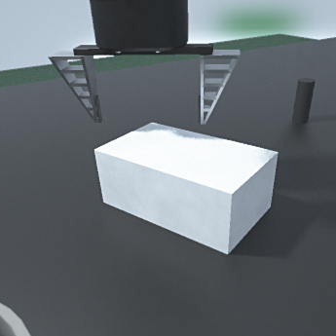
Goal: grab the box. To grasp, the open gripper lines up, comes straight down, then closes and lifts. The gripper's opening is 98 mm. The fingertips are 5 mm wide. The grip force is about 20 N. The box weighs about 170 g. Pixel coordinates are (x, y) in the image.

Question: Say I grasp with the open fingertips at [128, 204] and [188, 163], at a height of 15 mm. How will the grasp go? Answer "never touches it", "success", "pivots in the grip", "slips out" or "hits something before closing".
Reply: success
